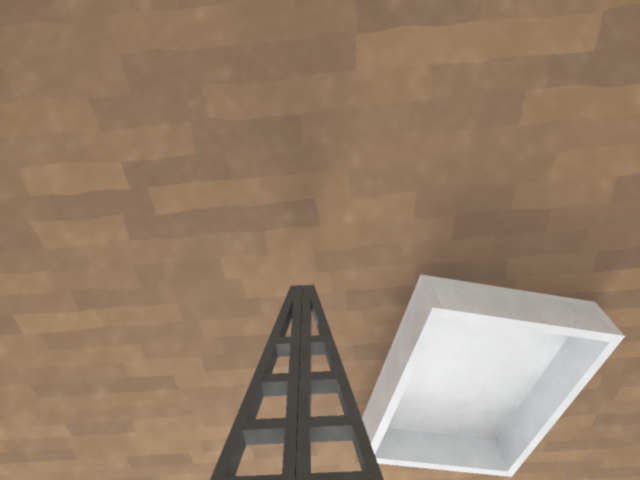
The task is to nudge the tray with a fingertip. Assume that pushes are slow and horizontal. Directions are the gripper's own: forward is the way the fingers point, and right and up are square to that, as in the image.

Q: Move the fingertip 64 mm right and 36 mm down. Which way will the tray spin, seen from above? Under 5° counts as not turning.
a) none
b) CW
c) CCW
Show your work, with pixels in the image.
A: The push goes from (302, 290) to (453, 347).
In the image, it goes mostly right.
The center of mass is at (468, 380). Projected to the push's height, it's at (472, 389).
The push's line passes above the center of mass.
Pushing right, above the center of mass, turns it clockwise.
Answer: b
